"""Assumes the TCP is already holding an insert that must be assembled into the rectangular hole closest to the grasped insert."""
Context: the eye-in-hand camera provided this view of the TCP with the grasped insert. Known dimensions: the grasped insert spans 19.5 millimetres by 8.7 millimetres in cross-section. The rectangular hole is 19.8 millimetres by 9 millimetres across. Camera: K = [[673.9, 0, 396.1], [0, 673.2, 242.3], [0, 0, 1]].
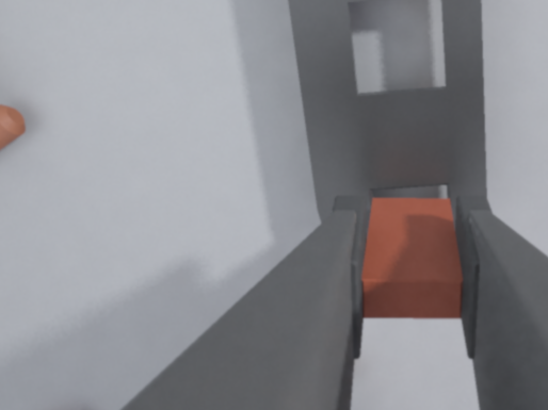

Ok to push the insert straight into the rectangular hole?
Not yet. Roll the insert 5° counterclockwise, as seen from its rear end. Then slide it straight in.
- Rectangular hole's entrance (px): [410, 204]
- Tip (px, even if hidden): [411, 213]
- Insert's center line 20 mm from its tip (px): [411, 245]
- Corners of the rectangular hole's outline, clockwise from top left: [371, 191], [446, 186], [448, 218], [374, 223]
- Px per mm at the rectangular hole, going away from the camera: 3.5
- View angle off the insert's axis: 22°
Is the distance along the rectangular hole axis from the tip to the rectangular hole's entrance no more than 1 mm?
No
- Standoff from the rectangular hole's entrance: 7 mm
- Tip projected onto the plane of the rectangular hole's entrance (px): [410, 204]
